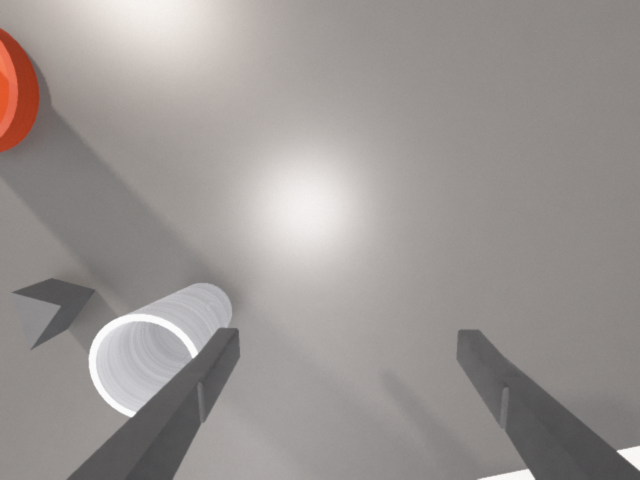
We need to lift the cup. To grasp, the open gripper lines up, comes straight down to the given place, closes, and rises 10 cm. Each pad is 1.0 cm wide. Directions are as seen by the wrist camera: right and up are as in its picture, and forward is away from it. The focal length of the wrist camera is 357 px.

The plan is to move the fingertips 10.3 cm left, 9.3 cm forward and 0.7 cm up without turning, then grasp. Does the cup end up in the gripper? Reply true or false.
false

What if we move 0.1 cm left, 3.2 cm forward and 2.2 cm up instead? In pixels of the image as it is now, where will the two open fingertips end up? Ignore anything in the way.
(253, 276) and (428, 276)

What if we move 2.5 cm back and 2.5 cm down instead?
(221, 444) and (488, 451)
